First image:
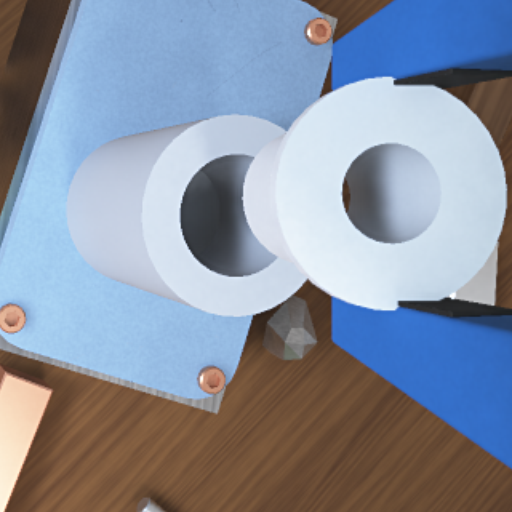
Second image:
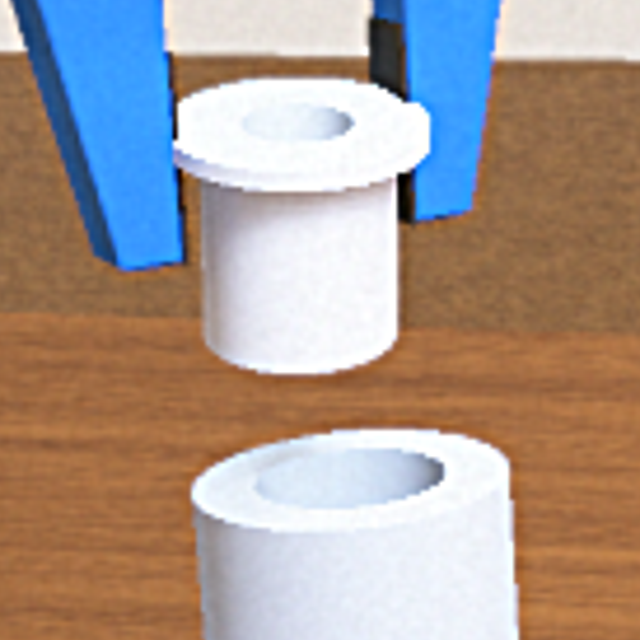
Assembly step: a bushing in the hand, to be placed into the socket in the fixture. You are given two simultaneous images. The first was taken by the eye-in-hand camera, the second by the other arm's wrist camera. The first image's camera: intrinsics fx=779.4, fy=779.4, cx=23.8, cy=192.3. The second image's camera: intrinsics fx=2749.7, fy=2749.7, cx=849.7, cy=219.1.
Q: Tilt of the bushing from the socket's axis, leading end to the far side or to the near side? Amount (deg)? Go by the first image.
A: far side, 10°
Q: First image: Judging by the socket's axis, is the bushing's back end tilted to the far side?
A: no
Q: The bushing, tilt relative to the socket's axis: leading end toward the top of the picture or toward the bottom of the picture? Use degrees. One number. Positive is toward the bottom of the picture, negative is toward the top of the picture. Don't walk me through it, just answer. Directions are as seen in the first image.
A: 1
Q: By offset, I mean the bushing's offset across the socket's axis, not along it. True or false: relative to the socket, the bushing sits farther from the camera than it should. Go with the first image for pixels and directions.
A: True
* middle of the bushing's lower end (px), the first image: (310, 196)
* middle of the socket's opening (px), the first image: (237, 215)
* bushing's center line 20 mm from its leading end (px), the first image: (378, 193)
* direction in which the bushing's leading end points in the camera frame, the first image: [-0.03, 0.02, 1.00]
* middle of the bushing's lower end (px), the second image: (300, 332)
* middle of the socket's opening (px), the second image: (351, 477)
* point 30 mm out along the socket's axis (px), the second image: (332, 196)
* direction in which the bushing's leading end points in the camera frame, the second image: [-0.06, 0.92, 0.38]
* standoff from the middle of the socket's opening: 15.6 mm
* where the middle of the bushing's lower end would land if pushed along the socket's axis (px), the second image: (311, 476)
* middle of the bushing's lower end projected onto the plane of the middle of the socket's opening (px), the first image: (256, 196)
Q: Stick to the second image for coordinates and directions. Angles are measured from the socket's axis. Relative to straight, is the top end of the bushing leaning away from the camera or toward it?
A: It leans 10 degrees toward the camera.
